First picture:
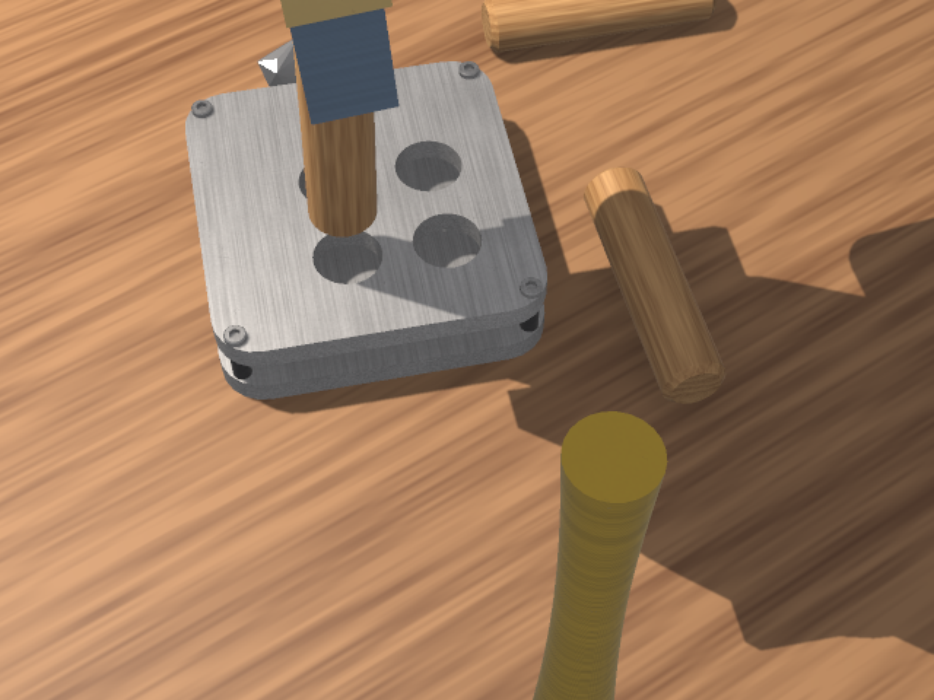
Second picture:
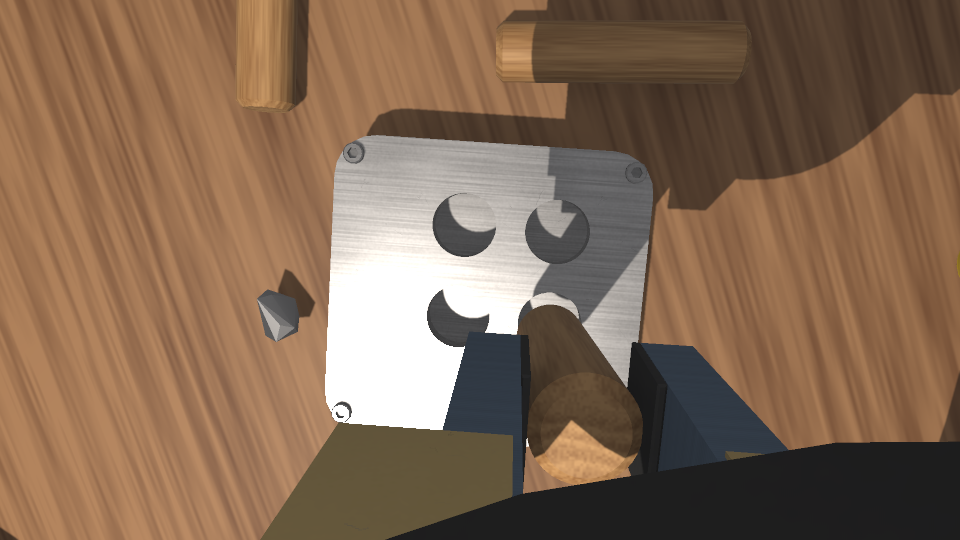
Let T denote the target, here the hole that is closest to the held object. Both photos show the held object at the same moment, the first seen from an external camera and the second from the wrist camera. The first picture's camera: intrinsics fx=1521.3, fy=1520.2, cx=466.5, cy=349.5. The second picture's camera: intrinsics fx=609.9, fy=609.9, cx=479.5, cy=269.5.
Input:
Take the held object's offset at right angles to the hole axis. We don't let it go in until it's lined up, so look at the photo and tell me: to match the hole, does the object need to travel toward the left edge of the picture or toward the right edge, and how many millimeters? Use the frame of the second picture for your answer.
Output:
Toward the right edge, 1 mm
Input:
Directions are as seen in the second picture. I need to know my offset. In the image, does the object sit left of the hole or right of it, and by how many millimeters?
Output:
Left of it, 1 mm
